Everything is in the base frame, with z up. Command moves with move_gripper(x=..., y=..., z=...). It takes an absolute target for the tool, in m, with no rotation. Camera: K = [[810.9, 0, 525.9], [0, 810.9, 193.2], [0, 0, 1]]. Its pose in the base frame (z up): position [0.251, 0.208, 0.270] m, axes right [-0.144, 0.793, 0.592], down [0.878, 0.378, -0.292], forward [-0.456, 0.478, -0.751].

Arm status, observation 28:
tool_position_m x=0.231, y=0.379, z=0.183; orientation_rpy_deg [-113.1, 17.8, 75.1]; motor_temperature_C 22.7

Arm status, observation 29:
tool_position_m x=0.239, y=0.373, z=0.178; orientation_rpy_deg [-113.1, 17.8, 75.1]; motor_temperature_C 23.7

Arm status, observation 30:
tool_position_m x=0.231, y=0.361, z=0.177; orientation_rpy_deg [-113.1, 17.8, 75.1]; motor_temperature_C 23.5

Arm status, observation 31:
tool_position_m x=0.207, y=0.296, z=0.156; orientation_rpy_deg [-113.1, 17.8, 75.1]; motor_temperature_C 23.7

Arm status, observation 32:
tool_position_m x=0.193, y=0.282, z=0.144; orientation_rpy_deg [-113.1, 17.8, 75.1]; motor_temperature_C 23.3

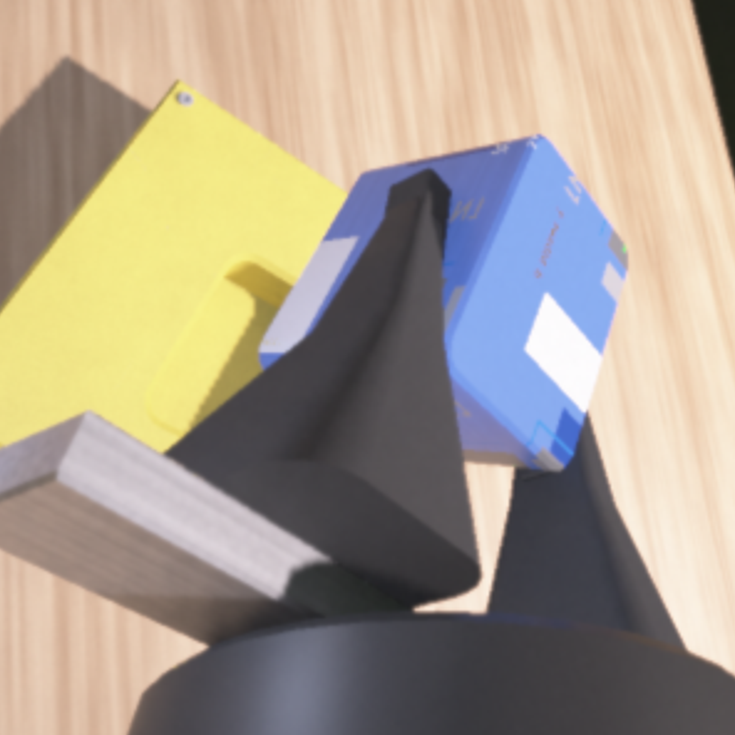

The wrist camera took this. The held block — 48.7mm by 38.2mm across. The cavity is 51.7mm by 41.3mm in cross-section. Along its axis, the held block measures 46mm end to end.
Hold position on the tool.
move_gripper(x=0.193, y=0.282, z=0.144)

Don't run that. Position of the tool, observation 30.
x=0.231, y=0.361, z=0.177

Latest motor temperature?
23.3 C

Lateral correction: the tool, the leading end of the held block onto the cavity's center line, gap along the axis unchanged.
move_gripper(x=0.190, y=0.288, z=0.144)
